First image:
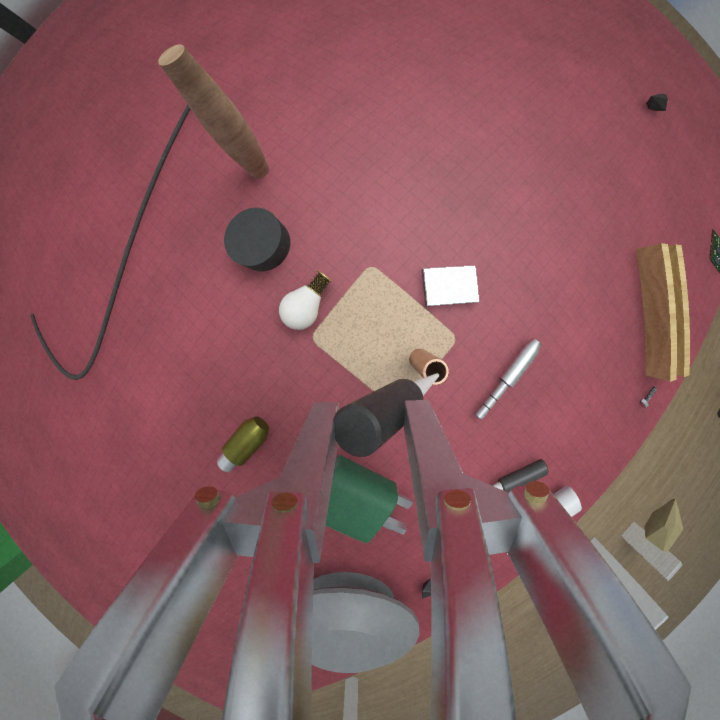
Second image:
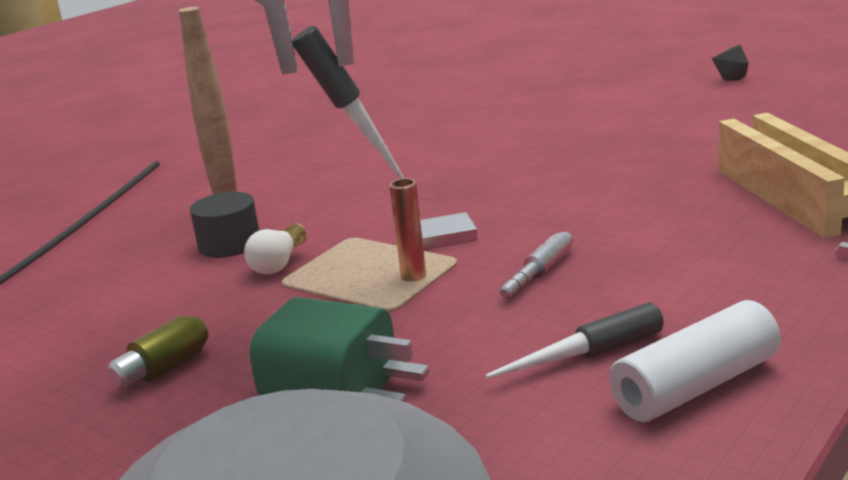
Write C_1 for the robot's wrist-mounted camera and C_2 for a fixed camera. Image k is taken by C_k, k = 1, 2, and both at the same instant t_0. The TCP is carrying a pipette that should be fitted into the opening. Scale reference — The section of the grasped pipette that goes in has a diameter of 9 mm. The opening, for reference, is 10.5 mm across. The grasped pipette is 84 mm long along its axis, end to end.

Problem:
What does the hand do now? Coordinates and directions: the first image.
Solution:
Tilt the pipette's back end 26° right, pivoting on its leading end. Shift the pipette 1.2 mm up in the image. Then guide it straight in.
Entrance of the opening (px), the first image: (436, 371)
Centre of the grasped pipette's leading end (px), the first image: (437, 375)
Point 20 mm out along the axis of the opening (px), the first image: (445, 379)
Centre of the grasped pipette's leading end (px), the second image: (402, 178)
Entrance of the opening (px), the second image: (402, 182)
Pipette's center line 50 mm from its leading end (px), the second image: (344, 94)
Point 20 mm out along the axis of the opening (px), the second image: (398, 144)
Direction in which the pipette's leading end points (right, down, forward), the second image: [0.53, 0.75, 0.39]
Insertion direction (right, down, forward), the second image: [0.10, 0.91, 0.41]
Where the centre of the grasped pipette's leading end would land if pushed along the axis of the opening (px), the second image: (402, 183)
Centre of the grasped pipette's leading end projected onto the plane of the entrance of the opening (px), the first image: (436, 374)
